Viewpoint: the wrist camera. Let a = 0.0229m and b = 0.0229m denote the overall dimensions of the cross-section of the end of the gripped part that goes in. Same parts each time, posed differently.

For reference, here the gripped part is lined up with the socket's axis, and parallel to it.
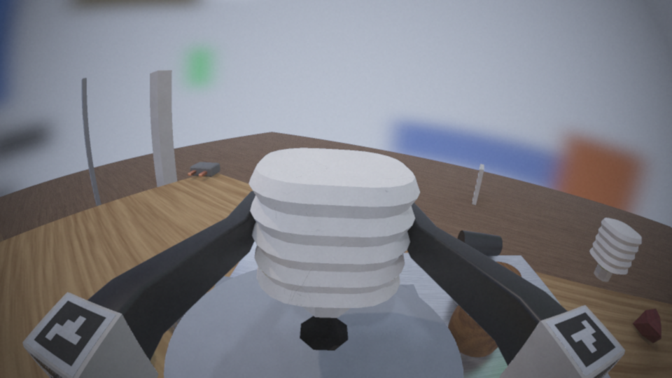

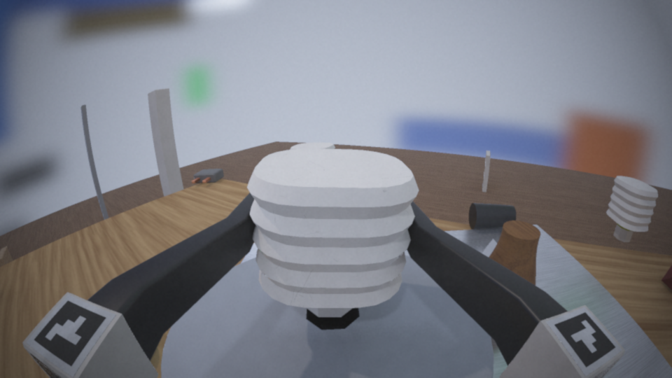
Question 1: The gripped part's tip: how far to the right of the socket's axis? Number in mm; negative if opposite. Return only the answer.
-1.1
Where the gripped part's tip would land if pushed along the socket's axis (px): (330, 308)
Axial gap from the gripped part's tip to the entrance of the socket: 5.9 mm

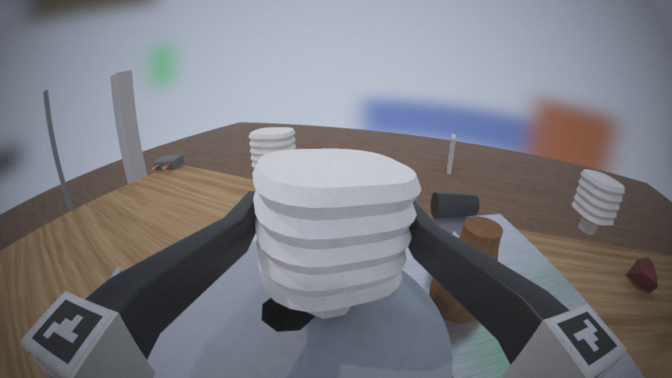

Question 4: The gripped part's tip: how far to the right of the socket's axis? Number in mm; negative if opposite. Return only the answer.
17.2
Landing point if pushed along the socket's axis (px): (326, 305)
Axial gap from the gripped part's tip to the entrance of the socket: 4.0 mm

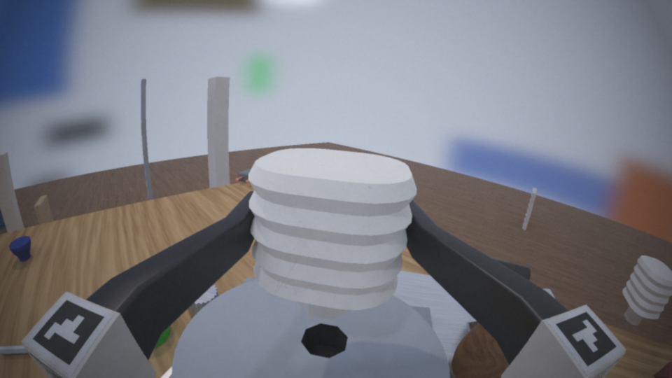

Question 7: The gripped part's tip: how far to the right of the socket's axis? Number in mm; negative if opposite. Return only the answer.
-1.1
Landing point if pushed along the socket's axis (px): (321, 348)
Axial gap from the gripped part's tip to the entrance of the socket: 34.2 mm
